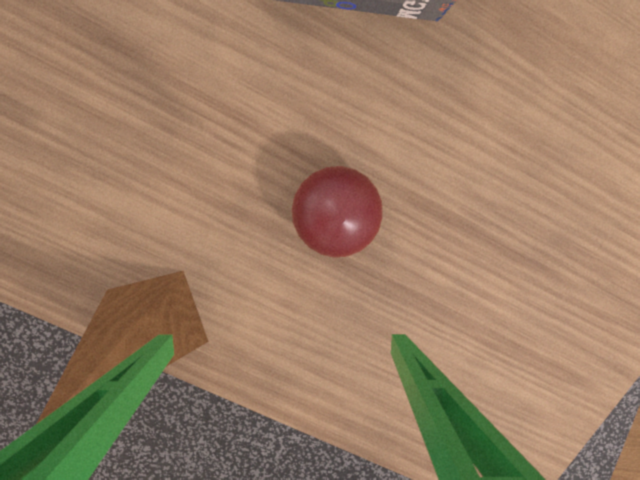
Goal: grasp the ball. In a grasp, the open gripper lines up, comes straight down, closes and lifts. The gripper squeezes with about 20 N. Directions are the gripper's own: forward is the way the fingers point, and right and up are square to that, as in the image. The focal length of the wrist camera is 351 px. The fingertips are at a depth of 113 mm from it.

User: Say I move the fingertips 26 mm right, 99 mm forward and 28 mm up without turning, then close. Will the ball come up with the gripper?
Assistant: Yes
